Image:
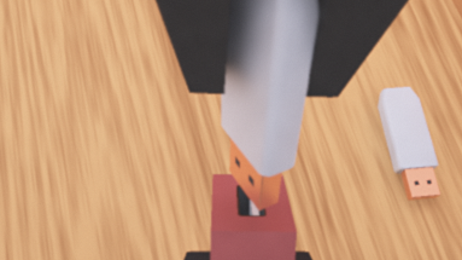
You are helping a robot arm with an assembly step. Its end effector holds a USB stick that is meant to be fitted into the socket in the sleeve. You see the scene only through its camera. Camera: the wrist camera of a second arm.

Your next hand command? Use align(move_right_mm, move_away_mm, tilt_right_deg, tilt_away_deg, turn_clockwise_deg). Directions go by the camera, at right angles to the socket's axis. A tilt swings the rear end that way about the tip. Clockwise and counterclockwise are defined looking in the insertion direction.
align(-0.4, 4.5, -2, 21, 29)

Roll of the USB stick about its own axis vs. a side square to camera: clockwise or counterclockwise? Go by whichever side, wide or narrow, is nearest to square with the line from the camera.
counterclockwise

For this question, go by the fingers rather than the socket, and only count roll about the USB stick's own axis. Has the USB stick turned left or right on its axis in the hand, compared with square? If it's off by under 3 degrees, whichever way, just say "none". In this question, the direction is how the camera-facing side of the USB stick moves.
right
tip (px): [252, 186]
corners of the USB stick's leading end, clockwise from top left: [228, 170], [247, 163], [278, 203], [258, 211]
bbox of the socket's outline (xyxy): [238, 186, 264, 215]
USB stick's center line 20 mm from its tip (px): [259, 111]
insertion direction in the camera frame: [-0.01, 0.92, 0.39]
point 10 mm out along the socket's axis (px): [252, 157]
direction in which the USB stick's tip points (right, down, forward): [0.00, 0.72, 0.69]
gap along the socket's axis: 5.7 mm
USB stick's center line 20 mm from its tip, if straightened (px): [256, 91]
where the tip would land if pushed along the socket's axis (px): [251, 210]
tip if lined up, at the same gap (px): [251, 176]
